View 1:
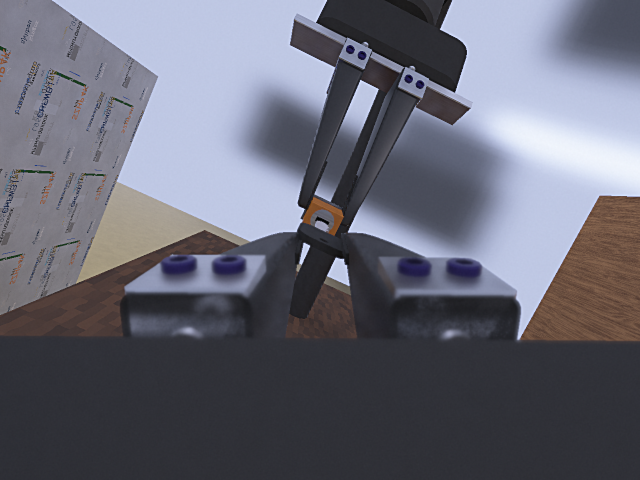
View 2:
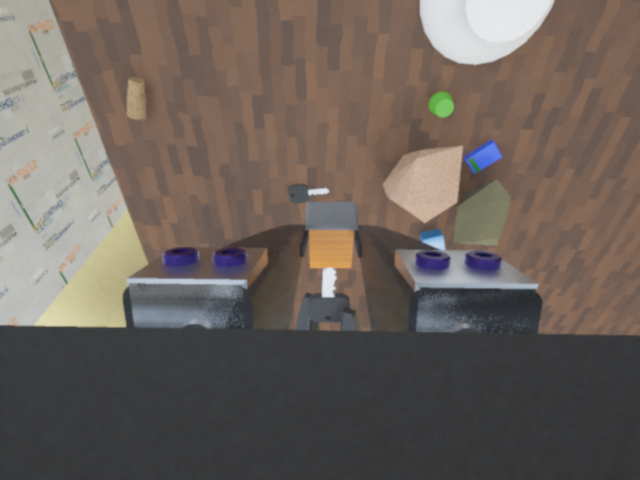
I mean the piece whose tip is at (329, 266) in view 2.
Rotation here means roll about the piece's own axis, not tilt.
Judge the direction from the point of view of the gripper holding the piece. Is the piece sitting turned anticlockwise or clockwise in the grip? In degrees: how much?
25 deg clockwise

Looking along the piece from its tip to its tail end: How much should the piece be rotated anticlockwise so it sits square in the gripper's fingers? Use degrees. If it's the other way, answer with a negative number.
-25

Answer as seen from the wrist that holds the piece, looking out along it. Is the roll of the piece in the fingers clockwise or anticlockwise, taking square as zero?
clockwise
